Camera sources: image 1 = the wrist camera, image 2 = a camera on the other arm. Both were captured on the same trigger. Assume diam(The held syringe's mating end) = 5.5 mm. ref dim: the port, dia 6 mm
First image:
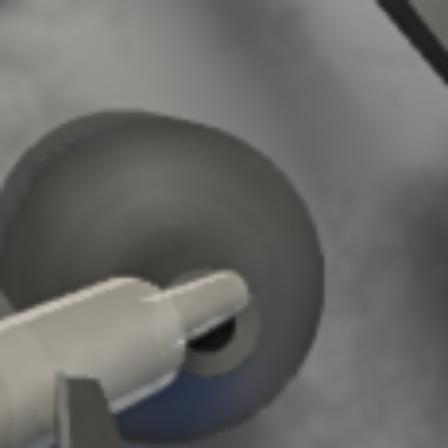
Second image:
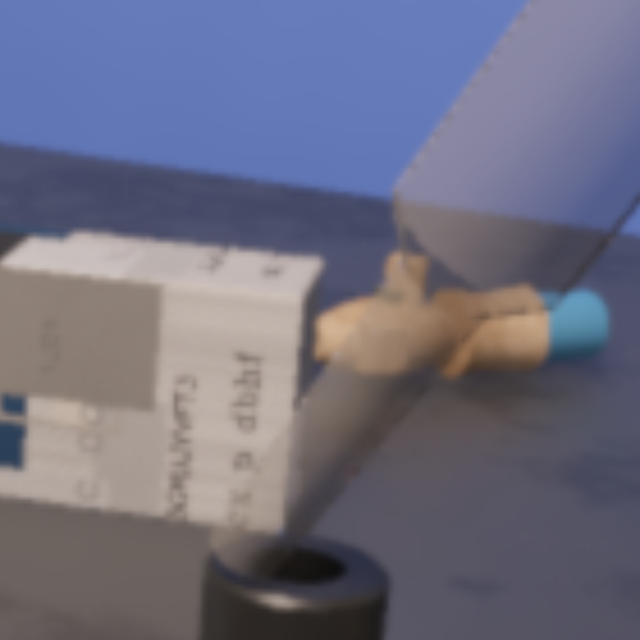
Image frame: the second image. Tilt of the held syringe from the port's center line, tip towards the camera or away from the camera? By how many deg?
13.4° away
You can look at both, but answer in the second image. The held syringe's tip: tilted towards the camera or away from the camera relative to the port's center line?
away
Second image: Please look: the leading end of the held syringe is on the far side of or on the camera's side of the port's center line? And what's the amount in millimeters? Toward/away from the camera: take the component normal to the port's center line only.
2.0 mm to the camera's side
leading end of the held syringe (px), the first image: (228, 293)
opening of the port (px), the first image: (207, 324)
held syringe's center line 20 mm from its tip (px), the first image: (149, 328)
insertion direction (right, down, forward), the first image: [-0.03, 0.02, 1.00]
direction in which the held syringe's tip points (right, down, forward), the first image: [0.48, -0.04, 0.88]
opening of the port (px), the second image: (297, 565)
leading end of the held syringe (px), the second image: (241, 552)
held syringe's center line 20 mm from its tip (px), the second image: (431, 303)
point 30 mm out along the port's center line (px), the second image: (343, 70)
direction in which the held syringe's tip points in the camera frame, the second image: [-0.49, 0.73, 0.48]
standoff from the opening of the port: 1.2 mm
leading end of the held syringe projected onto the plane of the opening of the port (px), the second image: (240, 571)
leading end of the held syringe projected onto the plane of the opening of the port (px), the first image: (226, 291)
